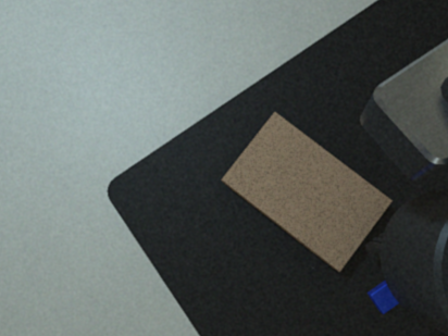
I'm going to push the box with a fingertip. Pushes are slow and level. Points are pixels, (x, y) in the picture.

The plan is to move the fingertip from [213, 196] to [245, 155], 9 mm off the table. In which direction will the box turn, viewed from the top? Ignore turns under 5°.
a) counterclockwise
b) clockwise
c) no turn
b
